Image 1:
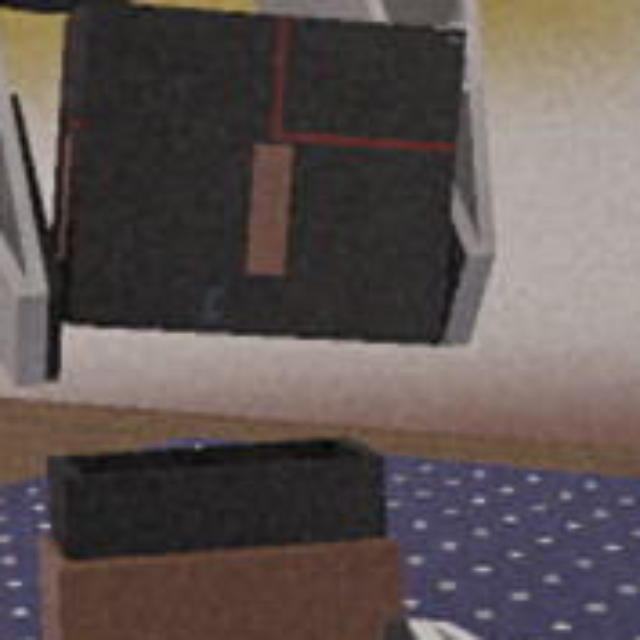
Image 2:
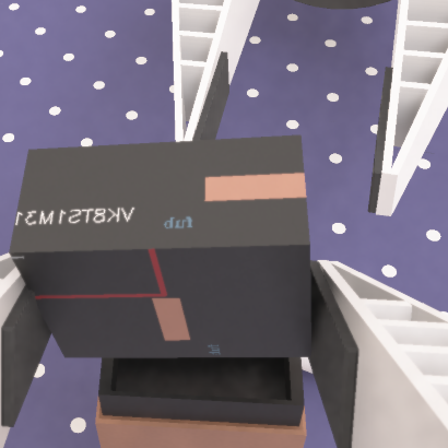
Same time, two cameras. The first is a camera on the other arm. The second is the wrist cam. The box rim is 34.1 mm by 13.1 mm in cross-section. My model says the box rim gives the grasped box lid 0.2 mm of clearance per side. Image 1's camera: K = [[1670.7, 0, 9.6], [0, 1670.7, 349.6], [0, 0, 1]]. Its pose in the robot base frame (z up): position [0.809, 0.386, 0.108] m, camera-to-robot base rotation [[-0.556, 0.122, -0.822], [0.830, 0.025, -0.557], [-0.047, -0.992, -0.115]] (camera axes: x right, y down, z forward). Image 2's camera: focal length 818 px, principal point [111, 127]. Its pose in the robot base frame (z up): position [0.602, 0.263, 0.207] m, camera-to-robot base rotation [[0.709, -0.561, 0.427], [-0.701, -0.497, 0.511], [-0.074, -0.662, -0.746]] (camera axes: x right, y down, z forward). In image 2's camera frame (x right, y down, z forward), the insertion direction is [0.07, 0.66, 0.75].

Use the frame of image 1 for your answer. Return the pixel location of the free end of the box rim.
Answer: [211, 456]

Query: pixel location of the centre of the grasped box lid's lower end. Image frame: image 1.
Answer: [236, 330]

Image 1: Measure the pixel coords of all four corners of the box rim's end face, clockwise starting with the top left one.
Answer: [46, 456], [346, 436], [385, 455], [63, 478]

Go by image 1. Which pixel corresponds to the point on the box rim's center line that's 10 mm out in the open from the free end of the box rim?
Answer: [208, 364]

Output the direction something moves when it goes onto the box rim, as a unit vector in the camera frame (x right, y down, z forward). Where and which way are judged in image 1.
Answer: [0.05, 0.99, 0.12]

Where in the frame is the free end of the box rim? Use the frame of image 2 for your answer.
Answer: [200, 363]

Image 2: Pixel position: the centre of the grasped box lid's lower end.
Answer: [186, 307]

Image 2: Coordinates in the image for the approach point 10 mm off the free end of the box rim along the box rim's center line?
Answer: [200, 335]

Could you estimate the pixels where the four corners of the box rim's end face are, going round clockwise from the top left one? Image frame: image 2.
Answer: [105, 324], [299, 332], [304, 405], [98, 394]

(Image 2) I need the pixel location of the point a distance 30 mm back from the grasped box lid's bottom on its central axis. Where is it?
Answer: [159, 201]

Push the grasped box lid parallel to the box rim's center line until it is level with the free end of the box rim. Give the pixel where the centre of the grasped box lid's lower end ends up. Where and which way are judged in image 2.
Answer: [186, 347]

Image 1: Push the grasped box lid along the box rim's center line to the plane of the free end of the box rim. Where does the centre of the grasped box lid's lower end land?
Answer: [240, 459]

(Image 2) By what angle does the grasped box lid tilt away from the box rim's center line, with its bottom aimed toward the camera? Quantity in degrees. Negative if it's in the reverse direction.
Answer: -1

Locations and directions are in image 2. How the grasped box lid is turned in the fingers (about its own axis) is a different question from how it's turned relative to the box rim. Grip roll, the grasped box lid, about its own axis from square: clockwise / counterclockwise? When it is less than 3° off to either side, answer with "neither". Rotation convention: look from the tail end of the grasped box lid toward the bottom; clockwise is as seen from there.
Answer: neither

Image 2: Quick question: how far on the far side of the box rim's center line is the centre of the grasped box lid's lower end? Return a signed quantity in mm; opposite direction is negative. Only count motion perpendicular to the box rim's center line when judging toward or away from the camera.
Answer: 3
